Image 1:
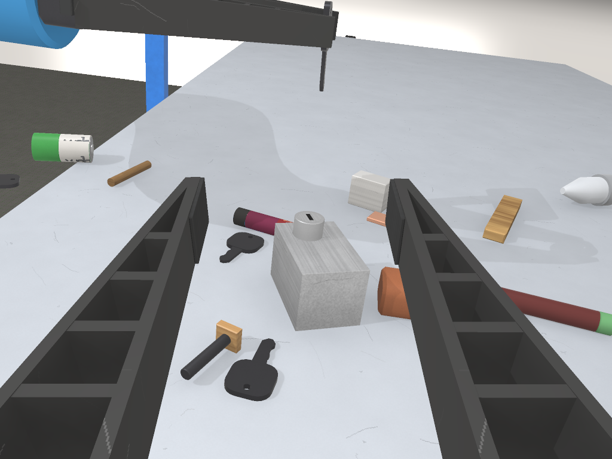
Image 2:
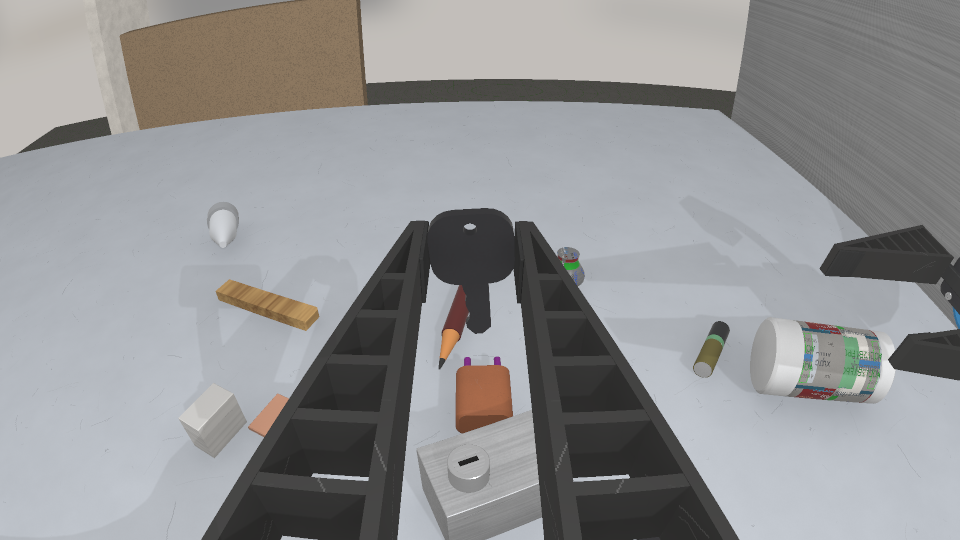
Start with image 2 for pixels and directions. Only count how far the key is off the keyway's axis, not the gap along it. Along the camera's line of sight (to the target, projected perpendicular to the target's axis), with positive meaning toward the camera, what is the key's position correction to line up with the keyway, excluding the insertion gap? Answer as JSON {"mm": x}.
{"mm": -2.0}

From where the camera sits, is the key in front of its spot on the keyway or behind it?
in front

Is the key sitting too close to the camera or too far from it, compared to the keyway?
Too close

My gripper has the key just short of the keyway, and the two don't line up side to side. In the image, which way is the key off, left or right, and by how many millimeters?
Right, 4.5 mm

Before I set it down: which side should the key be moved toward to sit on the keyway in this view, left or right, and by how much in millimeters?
Left, 4.5 millimeters

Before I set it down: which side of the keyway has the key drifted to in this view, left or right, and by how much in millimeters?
Right, 4.5 millimeters

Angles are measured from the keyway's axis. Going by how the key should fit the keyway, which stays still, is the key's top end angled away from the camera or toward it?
The top end is angled 2 degrees toward the camera.

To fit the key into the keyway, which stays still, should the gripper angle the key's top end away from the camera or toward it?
Angle the top end 2 degrees away from the camera.

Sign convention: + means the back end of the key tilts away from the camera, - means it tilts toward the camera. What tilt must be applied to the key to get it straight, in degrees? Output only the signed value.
+2

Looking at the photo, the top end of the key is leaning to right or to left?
left

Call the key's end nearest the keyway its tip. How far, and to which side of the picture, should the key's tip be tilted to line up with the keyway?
3° to the left

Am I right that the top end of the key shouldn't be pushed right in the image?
No

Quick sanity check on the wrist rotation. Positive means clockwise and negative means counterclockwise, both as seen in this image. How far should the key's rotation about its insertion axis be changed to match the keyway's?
-23°
